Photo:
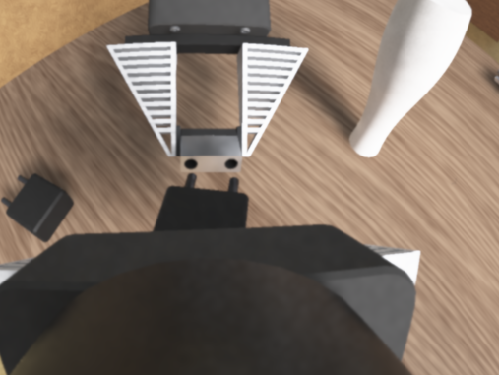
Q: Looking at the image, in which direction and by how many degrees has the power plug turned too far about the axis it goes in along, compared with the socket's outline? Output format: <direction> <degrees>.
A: counterclockwise 2

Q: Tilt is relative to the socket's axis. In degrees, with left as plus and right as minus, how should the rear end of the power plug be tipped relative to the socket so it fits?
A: -12°

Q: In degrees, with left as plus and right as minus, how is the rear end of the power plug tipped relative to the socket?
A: +12°
